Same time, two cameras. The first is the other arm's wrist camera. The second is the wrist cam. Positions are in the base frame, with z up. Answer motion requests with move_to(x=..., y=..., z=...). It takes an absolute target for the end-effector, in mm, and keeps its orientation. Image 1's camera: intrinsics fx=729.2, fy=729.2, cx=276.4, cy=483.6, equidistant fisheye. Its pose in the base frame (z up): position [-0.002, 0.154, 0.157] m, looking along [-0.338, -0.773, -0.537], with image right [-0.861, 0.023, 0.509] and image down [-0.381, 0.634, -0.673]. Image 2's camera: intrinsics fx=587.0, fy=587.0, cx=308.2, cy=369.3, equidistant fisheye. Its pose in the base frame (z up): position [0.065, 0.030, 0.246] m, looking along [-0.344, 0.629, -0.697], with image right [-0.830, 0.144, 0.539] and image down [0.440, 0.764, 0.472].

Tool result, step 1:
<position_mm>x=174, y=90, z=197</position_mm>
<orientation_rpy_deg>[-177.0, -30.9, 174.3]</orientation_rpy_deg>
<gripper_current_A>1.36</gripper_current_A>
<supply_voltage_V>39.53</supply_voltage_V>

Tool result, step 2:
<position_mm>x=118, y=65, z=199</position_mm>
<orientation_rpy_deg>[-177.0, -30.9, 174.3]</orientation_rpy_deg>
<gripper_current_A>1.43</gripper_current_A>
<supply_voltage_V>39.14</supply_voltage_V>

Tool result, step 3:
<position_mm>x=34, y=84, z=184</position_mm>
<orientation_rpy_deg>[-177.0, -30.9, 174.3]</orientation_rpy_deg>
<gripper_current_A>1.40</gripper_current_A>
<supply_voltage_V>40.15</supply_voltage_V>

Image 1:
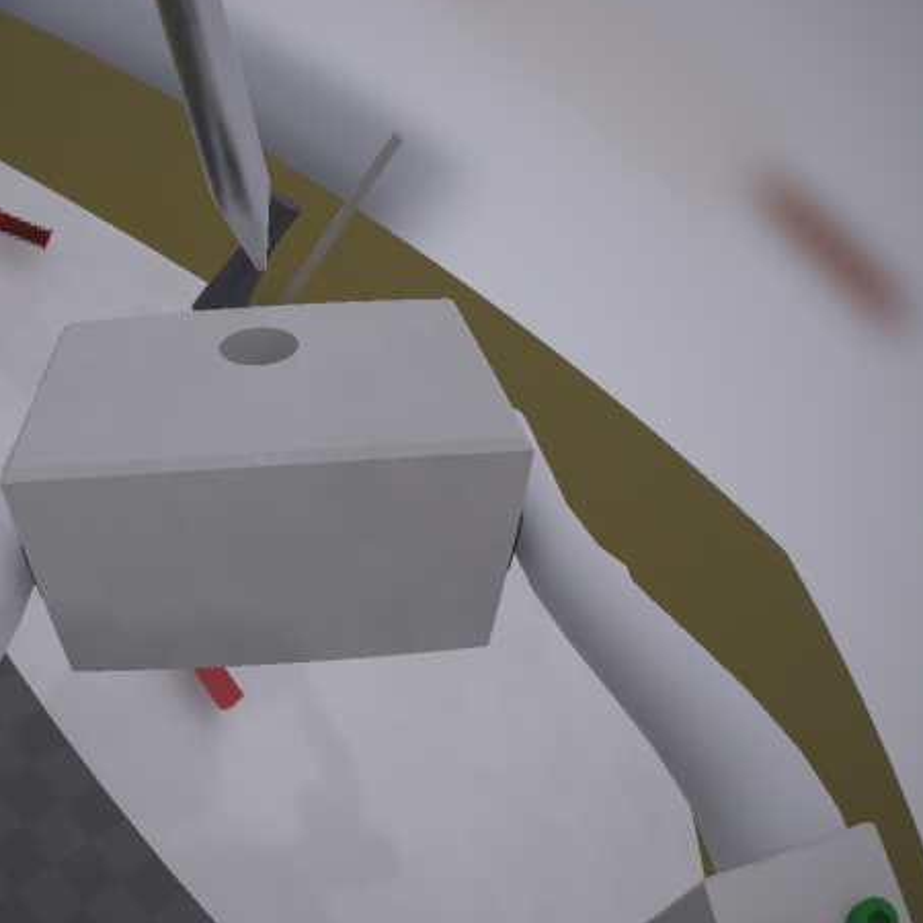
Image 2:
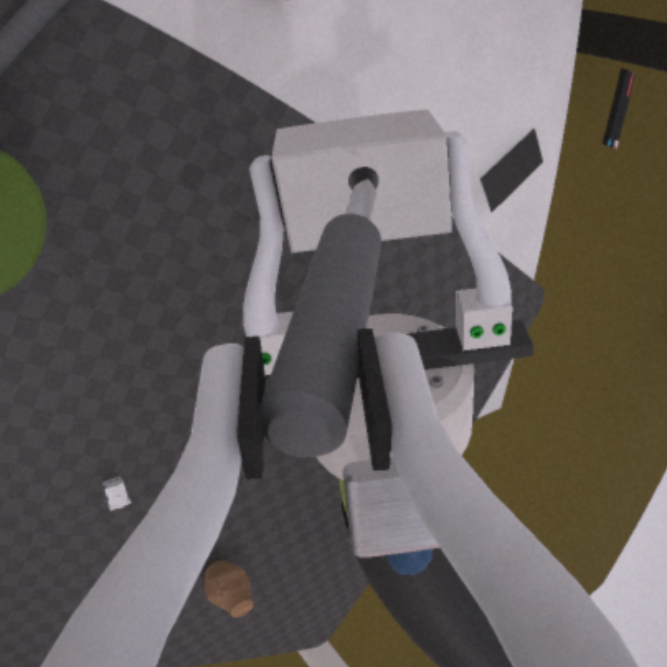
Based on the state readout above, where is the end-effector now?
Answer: x=34, y=84, z=184
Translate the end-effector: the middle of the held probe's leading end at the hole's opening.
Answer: move_to(x=31, y=87, z=178)
